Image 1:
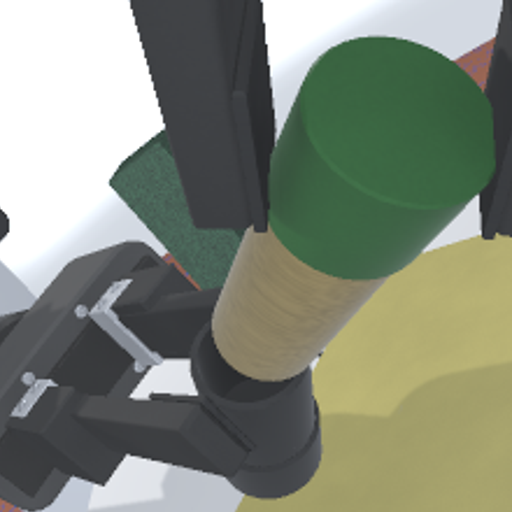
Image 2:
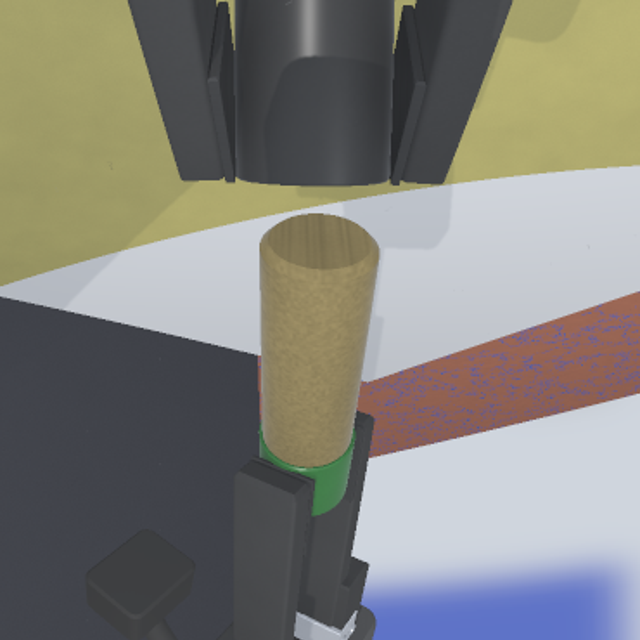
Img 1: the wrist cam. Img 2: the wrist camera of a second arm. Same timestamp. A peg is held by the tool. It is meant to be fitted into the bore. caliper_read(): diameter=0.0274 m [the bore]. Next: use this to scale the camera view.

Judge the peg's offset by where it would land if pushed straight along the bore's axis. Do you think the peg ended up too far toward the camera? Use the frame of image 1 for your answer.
Yes
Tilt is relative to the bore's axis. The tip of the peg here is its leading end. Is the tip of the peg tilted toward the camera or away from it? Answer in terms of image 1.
away
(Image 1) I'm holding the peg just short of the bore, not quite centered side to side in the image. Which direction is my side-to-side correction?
Leftward.
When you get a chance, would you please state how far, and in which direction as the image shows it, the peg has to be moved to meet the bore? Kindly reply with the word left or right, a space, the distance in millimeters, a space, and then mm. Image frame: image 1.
left 5.5 mm
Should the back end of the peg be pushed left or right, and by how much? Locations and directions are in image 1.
Left, 13.8°
